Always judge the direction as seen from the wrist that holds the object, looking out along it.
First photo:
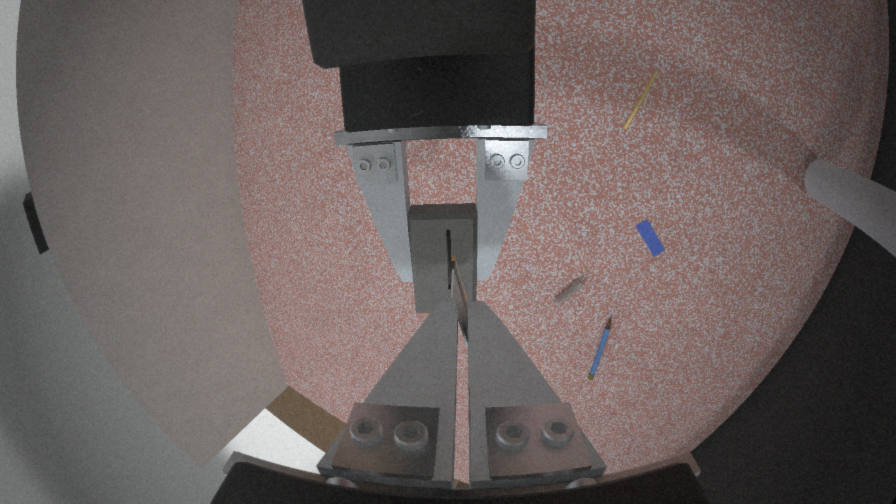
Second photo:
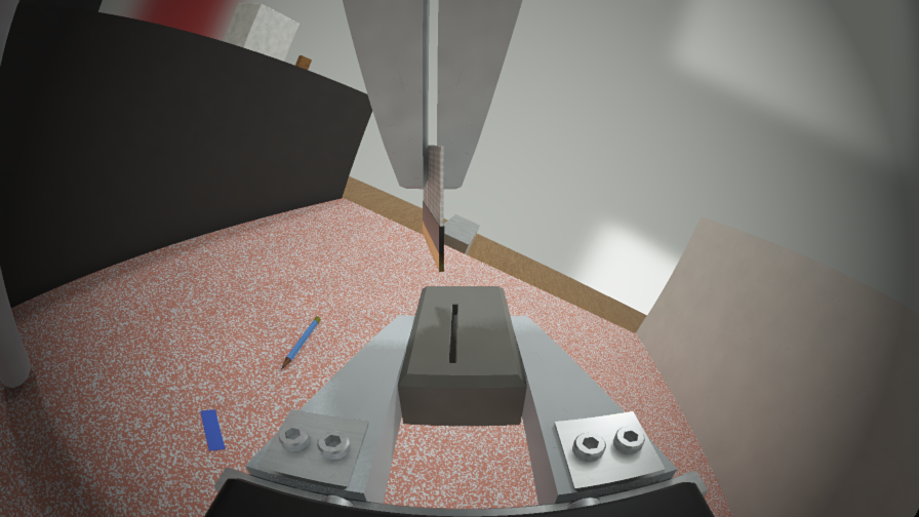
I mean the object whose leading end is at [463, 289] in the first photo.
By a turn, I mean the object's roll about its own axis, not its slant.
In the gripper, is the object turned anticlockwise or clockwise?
Anticlockwise
